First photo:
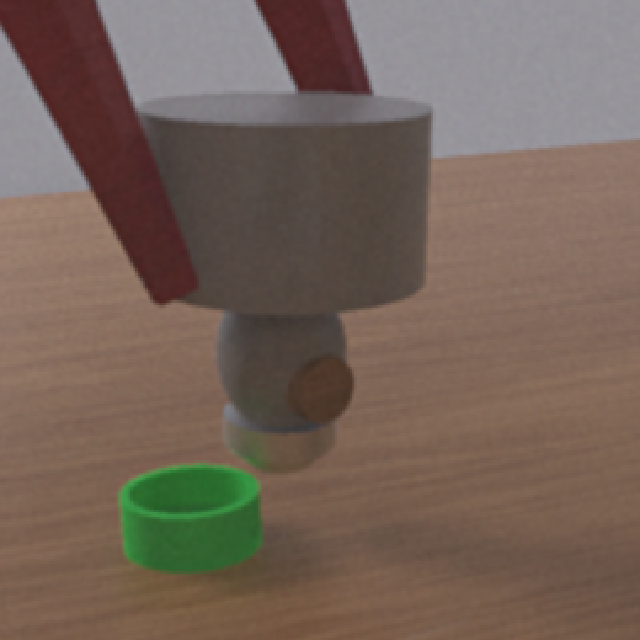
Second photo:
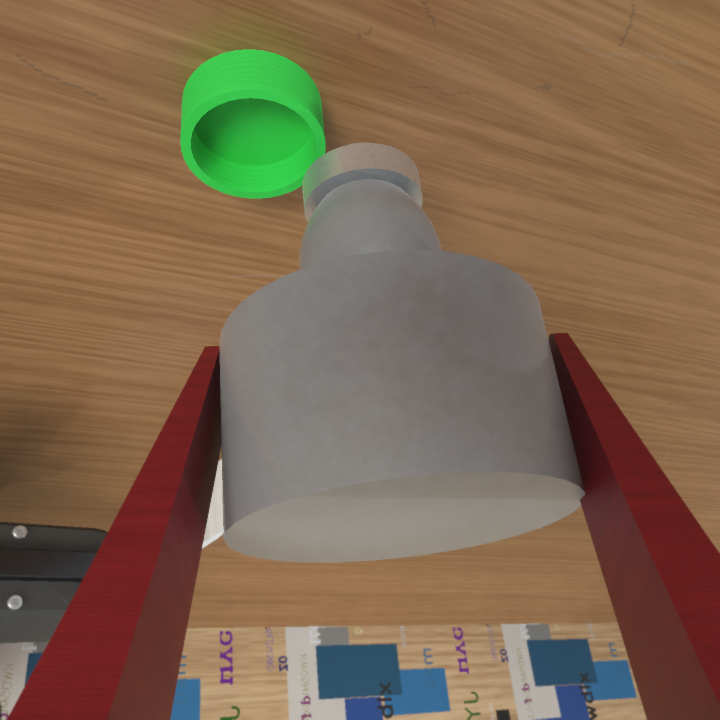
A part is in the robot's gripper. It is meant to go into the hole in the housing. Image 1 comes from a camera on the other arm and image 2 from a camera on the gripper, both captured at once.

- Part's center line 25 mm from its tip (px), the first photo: (280, 348)
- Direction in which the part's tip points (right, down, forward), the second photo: [-0.10, -0.90, 0.43]
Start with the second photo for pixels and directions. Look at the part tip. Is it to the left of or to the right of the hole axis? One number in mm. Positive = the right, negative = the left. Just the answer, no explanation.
20.8
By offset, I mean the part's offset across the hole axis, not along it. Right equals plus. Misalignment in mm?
20.8 mm
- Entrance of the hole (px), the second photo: (254, 148)
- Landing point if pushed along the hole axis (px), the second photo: (357, 160)
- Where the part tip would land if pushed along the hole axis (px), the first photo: (279, 467)
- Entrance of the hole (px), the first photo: (189, 489)
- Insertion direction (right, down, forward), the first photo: [0.06, 0.98, 0.19]
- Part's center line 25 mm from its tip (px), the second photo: (371, 267)
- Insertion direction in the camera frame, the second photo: [-0.10, -0.86, 0.50]
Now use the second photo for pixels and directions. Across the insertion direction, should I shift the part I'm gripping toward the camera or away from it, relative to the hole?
I should shift it toward the camera.
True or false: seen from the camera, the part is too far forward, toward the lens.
False
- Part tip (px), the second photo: (358, 165)
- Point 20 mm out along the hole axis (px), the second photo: (256, 225)
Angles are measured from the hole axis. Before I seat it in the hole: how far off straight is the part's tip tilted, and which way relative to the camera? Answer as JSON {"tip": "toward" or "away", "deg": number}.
{"tip": "toward", "deg": 5}
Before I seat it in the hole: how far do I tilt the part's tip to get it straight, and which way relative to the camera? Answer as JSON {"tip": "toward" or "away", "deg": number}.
{"tip": "away", "deg": 5}
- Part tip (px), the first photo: (279, 460)
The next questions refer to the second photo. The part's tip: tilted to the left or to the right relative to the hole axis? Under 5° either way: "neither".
neither
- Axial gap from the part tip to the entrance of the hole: 1.5 mm
